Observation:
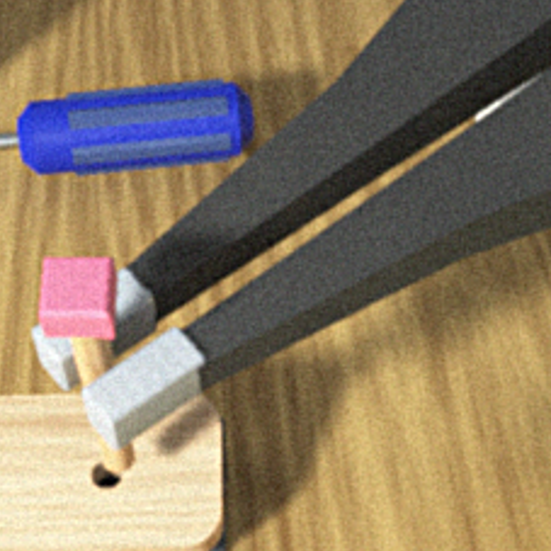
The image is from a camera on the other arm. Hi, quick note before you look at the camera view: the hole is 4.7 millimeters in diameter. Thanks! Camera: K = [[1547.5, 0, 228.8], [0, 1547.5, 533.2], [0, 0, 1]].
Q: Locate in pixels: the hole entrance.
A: (106, 474)
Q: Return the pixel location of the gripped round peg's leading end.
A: (119, 458)
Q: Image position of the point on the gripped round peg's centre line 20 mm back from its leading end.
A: (101, 385)
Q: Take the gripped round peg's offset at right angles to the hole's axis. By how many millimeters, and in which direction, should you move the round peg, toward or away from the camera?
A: 2.1 mm away from the camera
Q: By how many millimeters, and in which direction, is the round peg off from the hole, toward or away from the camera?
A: 2.1 mm toward the camera
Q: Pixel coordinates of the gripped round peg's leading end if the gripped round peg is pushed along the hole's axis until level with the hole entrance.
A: (126, 483)
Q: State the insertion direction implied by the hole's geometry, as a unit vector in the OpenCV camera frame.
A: [0.05, 0.41, 0.91]
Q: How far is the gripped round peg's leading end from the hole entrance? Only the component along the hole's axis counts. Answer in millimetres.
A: 7.9 mm
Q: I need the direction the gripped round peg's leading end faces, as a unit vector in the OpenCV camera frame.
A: [0.05, 0.41, 0.91]
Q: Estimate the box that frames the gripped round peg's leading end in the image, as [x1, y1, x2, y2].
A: [103, 444, 135, 472]
